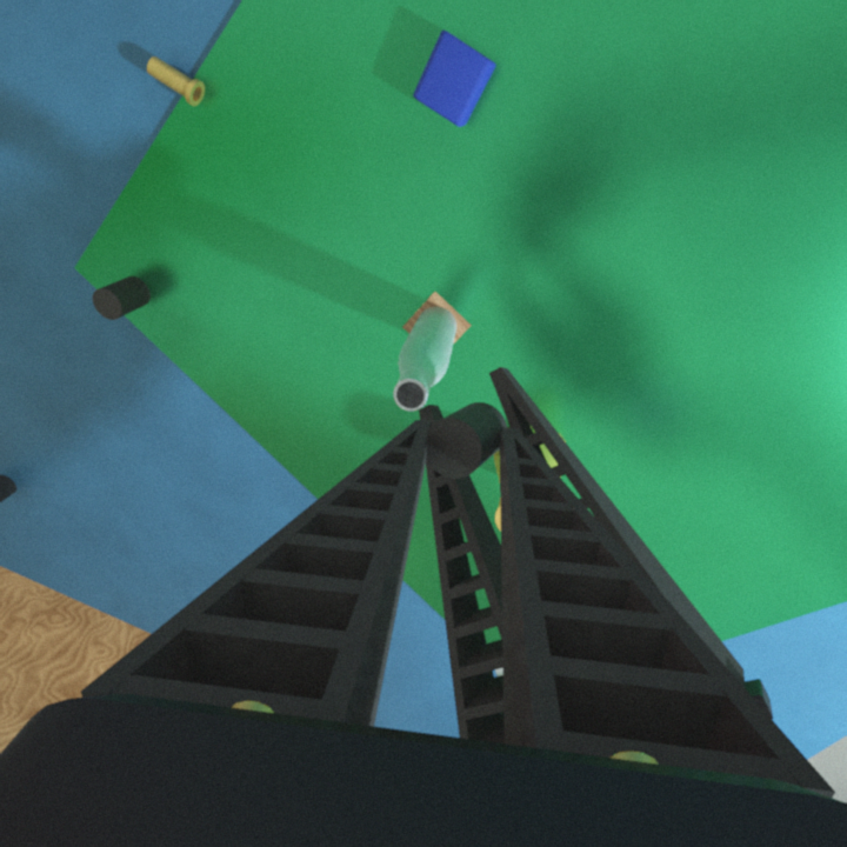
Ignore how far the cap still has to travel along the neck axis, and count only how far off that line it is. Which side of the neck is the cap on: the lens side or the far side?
the far side
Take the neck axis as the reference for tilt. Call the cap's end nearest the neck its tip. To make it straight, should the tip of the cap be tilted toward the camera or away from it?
The tip should be tilted 5° toward the camera.
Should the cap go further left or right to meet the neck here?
left
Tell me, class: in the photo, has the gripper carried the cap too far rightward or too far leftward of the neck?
It has carried it too far rightward.
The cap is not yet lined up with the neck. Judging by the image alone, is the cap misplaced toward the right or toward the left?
Toward the right
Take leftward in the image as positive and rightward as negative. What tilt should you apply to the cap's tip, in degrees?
20°
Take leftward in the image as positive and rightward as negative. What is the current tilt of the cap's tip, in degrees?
-20°
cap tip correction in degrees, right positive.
-20
